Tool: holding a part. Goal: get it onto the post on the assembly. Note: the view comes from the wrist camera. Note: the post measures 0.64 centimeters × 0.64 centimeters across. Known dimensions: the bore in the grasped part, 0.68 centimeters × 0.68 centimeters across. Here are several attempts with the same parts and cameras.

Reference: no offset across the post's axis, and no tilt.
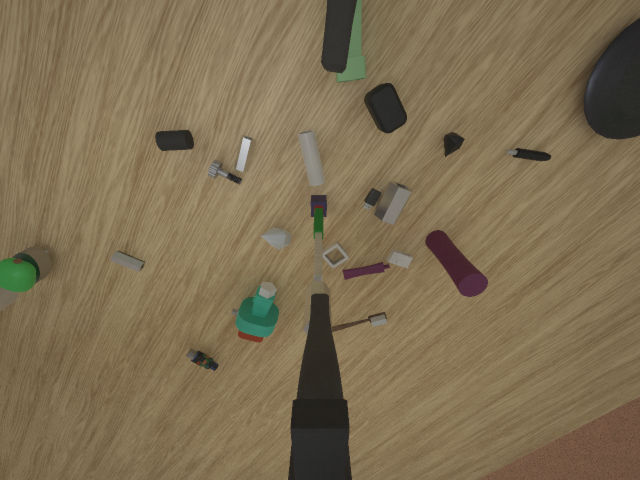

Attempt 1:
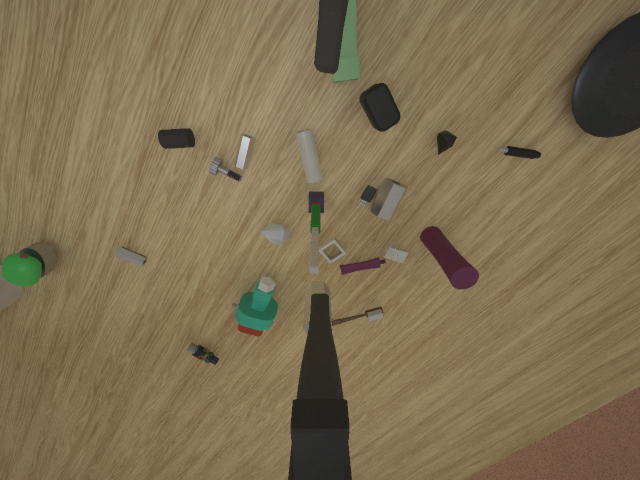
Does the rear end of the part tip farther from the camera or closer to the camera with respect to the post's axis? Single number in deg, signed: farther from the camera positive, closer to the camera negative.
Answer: 0
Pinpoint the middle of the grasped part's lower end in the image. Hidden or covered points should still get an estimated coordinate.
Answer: [317, 289]
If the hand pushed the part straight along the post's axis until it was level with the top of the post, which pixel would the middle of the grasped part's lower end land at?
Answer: [318, 270]
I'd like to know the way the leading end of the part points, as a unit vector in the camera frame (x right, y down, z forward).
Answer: [0.00, -0.46, 0.89]

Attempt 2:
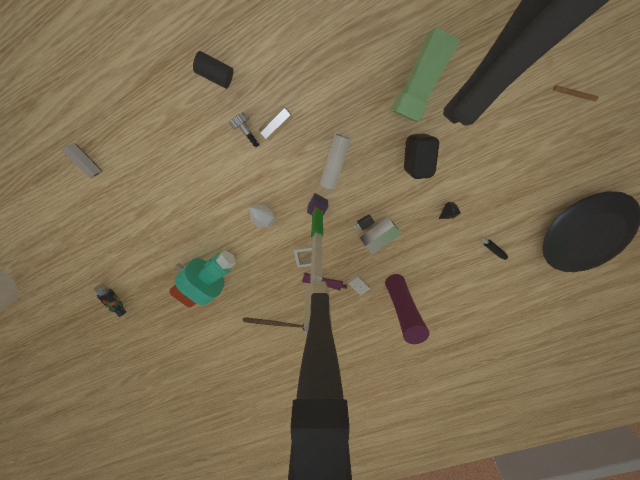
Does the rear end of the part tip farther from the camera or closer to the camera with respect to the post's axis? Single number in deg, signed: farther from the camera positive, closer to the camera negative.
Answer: +1
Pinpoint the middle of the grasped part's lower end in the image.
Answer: [317, 289]
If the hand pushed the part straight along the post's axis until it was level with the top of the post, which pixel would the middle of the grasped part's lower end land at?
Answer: [317, 279]
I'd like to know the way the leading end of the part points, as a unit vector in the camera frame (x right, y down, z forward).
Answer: [-0.02, -0.47, 0.88]

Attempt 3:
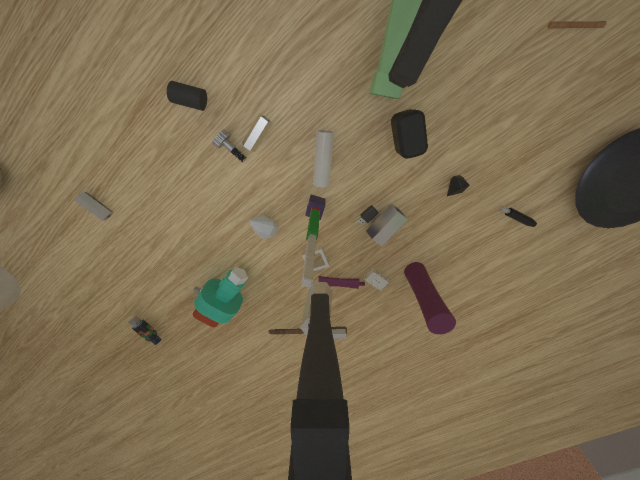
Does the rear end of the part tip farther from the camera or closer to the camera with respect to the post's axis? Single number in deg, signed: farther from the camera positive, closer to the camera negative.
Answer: -1
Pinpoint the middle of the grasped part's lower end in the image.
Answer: [320, 290]
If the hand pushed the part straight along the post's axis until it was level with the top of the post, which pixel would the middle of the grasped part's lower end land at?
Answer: [320, 287]
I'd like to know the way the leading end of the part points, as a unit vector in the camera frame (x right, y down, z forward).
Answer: [0.10, -0.43, 0.90]

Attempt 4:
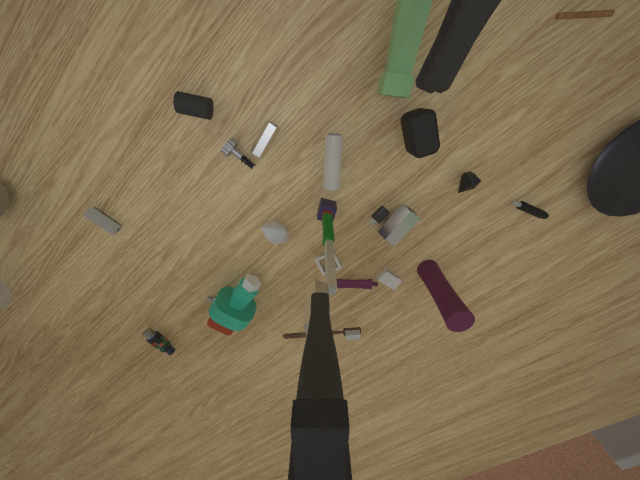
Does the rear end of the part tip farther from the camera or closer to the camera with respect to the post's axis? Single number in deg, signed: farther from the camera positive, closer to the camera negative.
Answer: 0
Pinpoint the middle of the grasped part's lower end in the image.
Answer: [317, 289]
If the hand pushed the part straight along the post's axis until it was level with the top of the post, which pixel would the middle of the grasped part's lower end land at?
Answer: [317, 289]
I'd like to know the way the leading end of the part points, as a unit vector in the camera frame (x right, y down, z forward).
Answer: [0.00, -0.46, 0.89]

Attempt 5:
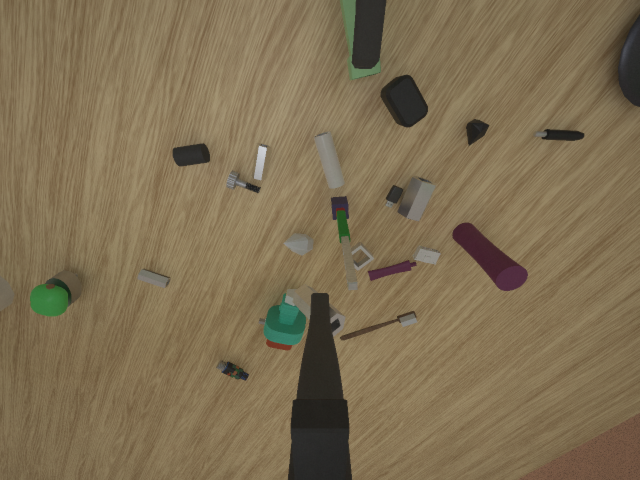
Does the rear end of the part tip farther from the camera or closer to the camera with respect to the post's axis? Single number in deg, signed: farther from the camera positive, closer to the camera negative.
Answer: -2
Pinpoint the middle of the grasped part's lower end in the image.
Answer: [302, 294]
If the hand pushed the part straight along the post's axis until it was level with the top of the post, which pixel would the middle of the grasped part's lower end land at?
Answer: [302, 288]
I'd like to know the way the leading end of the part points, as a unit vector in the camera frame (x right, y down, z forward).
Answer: [-0.56, -0.34, 0.76]

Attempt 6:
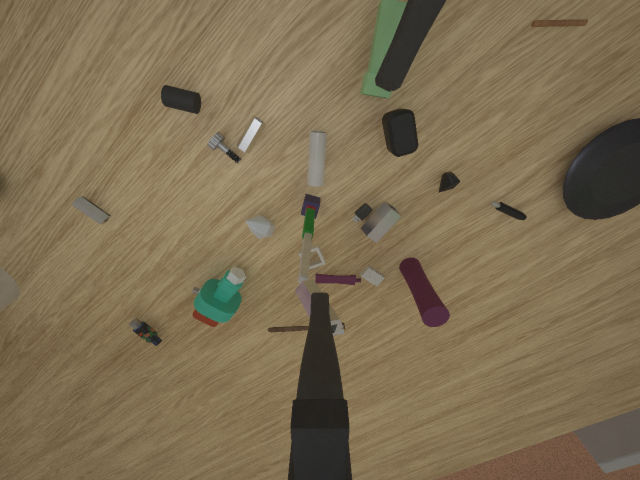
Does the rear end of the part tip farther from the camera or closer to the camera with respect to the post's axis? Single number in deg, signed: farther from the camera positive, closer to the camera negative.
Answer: +5
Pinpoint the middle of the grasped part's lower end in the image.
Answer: [305, 288]
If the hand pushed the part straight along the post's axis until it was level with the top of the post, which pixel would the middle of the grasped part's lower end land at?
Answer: [306, 277]
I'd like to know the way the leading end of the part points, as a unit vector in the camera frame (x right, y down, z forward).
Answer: [-0.43, -0.52, 0.74]

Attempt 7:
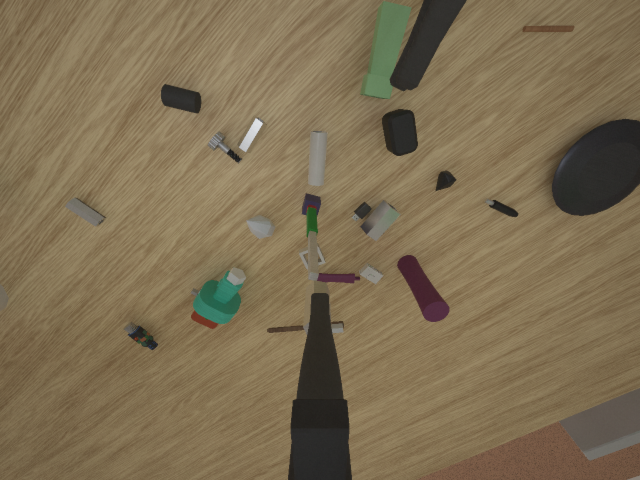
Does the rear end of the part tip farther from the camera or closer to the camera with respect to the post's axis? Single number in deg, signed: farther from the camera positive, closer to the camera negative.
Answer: 0
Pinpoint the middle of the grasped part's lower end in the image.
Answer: [317, 289]
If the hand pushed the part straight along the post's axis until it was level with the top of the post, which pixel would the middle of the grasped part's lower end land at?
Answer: [317, 278]
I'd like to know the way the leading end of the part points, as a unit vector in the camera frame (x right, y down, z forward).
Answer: [0.00, -0.46, 0.89]
